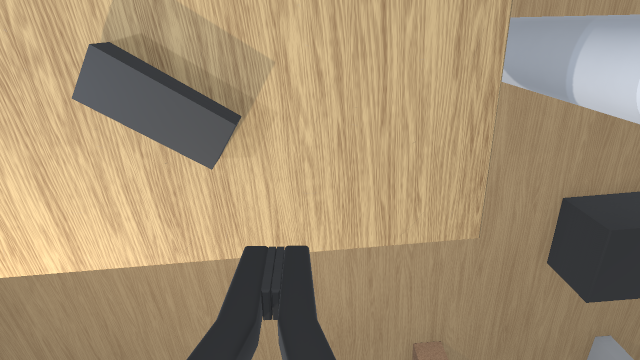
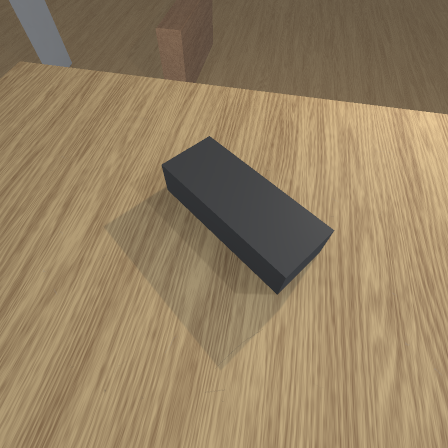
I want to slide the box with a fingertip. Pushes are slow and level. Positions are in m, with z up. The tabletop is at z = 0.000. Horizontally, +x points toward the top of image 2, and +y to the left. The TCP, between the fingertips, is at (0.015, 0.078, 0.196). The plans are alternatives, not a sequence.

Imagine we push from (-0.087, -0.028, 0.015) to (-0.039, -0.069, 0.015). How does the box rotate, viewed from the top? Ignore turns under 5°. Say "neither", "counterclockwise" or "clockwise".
counterclockwise

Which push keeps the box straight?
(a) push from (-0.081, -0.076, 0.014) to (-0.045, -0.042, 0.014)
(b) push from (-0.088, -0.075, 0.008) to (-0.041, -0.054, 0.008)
(a)

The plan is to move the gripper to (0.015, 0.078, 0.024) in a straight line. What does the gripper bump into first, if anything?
Nothing
